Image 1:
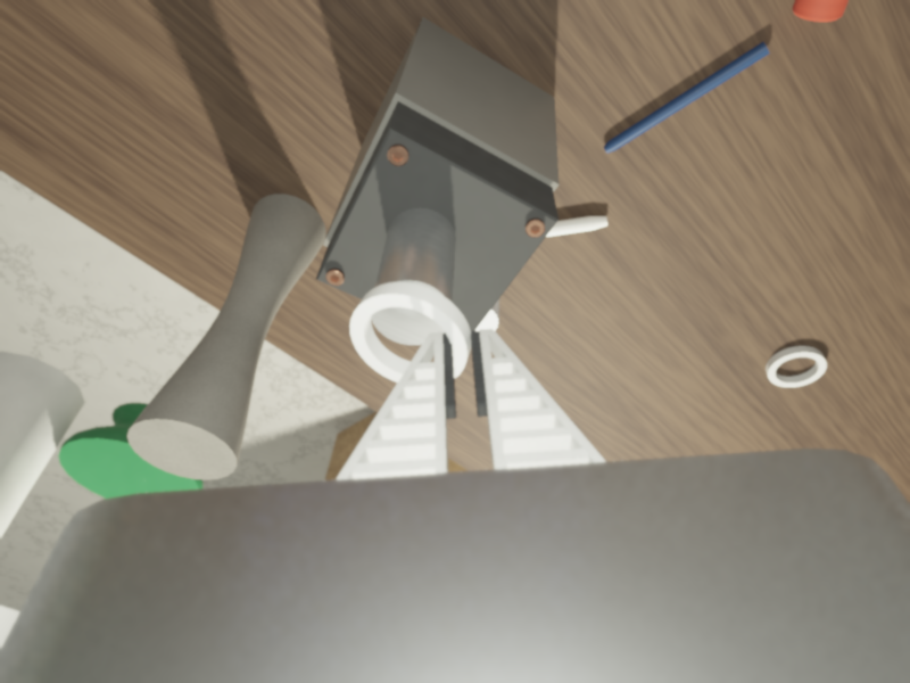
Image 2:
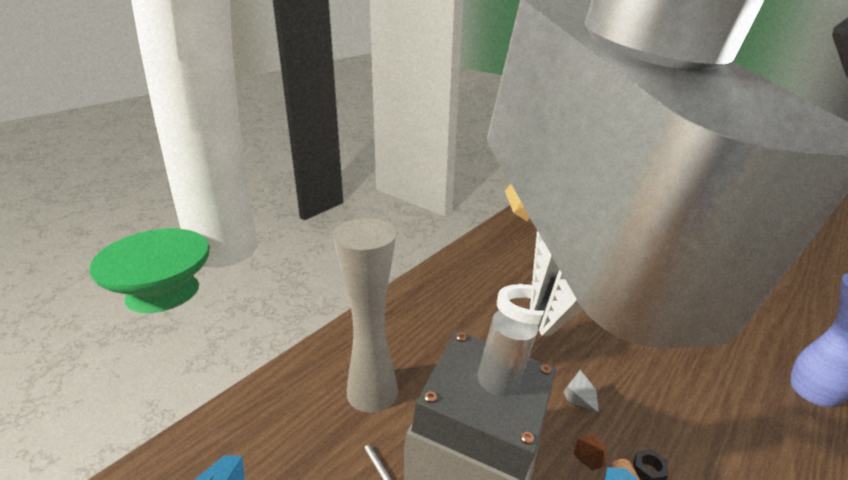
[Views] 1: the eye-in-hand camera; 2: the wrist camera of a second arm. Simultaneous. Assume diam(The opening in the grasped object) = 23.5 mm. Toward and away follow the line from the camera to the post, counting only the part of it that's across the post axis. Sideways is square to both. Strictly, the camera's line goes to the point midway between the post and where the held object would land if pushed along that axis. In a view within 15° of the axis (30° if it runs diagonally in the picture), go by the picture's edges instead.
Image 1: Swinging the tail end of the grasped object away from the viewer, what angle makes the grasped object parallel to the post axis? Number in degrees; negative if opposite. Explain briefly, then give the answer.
Leading end at (413, 330)
10 mm back along its center line: (401, 356)
If it were straight, that would be at (410, 356)
The difference has a component of 2.0 px away from the viewer
At about 3.01 px/mm, that's 2.0 / 3.01 = 0.7 mm
Its tail end leans asin(0.7 / 10) = 4° that way, so its leading end points toward the viewer
Final answer: -4
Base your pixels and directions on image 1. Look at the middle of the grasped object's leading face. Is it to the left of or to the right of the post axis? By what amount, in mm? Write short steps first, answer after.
Leading end at (413, 330), post at (410, 314)
Gap along the axis ≈ 11.8 mm
Pushed straight on, it lands at (417, 303)
Its miss has a component of 5.2 px to the right
Scale that way ≈ 3.64 px/mm
Offset = 5.2 / 3.64 = 1.4 mm
Final answer: 1.4 mm right
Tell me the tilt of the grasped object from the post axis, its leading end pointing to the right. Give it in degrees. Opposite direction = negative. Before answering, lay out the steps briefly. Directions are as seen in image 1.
Leading end at (413, 330)
10 mm back along its center line: (401, 356)
If it were straight, that would be at (410, 356)
The difference has a component of 8.9 px to the left
At about 4.07 px/mm, that's 8.9 / 4.07 = 2.2 mm
Its tail end leans asin(2.2 / 10) = 13° that way, so its leading end points to the right
Final answer: +13
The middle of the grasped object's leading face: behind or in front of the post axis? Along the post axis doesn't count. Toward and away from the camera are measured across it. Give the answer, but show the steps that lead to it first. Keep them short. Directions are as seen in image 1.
Image 1: leading end at (413, 330), post at (410, 314)
Image 2: leading end at (529, 308), post at (515, 323)
Let g be the gap along the axis, d the offset away from image 1's camera, and s the offset to the right in image 1
s ≈ 1.4 mm
In image 1 it looks 4.1 mm out along the axis: 0.62 g + 0.79 d - 0.01 s = 4.1
In image 2 it looks 9.0 mm out along the axis: 0.77 g - 0.19 d - 0.61 s = 9.0
Solving: g = 11.8 mm, d = -4.1 mm
Final answer: In front
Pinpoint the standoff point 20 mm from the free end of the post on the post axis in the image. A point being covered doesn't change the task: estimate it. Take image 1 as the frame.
(403, 362)
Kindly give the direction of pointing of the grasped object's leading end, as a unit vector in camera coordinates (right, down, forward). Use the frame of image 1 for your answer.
[0.26, -0.65, 0.72]
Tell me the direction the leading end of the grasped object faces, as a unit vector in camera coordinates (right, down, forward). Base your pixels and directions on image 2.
[-0.07, 0.93, 0.35]
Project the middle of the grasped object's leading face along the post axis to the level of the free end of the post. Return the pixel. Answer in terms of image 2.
(523, 326)
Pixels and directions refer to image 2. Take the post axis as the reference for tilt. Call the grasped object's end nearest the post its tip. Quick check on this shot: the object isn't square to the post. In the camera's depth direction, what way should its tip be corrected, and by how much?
Away from the camera, 11°
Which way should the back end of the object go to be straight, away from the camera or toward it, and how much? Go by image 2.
Toward the camera, 11 degrees.
